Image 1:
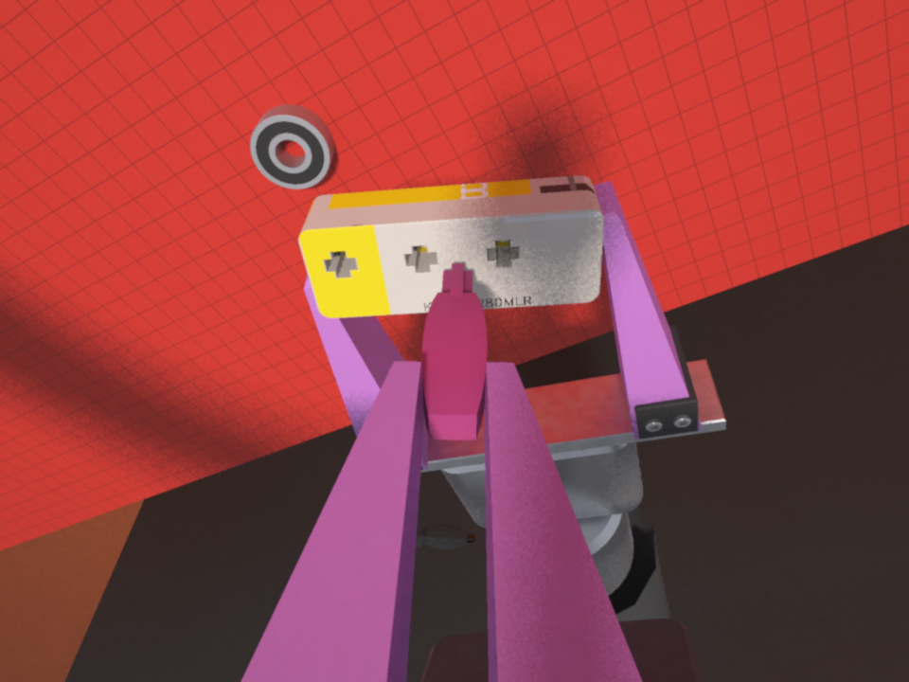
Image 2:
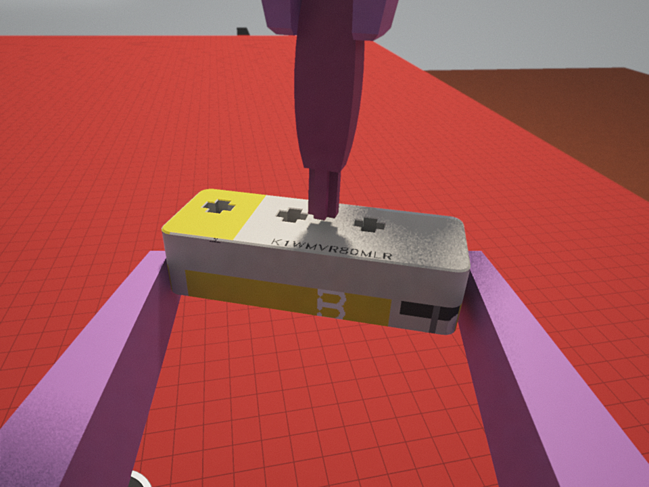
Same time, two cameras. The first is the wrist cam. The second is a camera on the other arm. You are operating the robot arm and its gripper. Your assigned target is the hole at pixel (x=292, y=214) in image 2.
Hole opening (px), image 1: [421, 260]
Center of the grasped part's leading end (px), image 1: [457, 275]
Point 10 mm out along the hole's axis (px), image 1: [418, 286]
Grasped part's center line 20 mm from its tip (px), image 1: [455, 331]
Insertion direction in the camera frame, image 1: [0.02, -0.63, 0.78]
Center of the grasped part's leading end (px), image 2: [323, 214]
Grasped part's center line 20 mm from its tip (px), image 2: [327, 122]
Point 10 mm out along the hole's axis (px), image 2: [292, 173]
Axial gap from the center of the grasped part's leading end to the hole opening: 2.6 mm
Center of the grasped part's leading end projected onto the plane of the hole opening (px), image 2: [322, 224]
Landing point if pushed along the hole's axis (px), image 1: [457, 268]
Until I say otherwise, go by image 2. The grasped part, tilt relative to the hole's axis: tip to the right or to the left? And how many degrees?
Left, 1°
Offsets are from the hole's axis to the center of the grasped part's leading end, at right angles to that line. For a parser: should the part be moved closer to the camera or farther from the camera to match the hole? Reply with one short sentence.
It should be moved farther from the camera.
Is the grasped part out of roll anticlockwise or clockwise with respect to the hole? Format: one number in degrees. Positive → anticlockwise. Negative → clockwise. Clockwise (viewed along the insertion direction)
-5
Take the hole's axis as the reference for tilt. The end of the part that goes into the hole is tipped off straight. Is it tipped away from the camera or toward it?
toward
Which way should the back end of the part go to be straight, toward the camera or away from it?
Toward the camera, by 2°.
